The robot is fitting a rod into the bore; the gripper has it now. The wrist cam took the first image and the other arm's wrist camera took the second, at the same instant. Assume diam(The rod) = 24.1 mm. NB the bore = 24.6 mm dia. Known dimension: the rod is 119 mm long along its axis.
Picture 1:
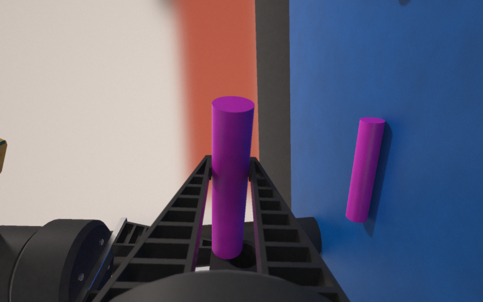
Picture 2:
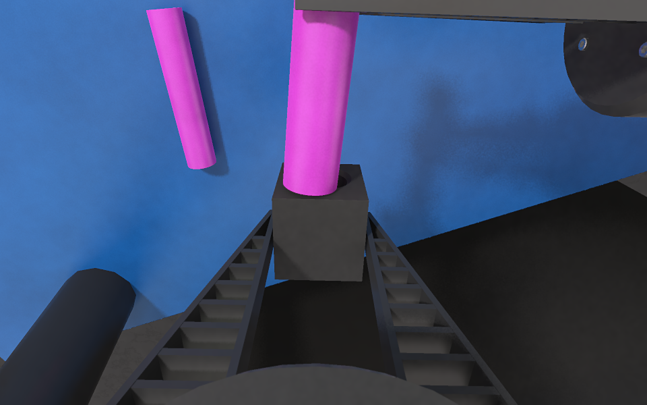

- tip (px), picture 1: (227, 246)
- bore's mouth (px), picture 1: (243, 253)
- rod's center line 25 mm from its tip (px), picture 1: (228, 223)
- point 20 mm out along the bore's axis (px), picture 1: (244, 233)
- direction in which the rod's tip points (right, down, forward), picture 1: [-0.06, 0.85, 0.52]
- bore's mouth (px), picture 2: (321, 177)
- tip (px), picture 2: (310, 184)
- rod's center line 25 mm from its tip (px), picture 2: (315, 129)
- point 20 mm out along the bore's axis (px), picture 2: (322, 136)
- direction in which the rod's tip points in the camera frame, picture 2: [-0.10, 0.90, 0.43]
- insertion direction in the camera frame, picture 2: [-0.03, 0.90, 0.43]
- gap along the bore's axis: 1.7 mm
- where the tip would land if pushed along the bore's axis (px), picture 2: (310, 187)
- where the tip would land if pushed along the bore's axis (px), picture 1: (227, 247)

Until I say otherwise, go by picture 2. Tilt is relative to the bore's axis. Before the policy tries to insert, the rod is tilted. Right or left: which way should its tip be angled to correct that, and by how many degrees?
Right, 4 degrees

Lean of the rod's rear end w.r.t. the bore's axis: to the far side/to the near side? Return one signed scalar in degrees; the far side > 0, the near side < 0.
0

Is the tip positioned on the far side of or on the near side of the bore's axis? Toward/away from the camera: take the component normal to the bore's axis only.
near side

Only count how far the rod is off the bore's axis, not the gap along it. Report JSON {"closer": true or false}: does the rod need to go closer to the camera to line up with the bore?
{"closer": false}

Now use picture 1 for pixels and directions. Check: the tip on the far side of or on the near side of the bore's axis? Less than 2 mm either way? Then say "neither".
far side

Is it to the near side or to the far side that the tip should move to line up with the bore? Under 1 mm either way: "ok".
near side

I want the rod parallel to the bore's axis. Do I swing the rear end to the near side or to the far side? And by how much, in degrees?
4° to the far side

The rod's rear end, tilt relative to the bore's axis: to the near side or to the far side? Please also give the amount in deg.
4° to the near side
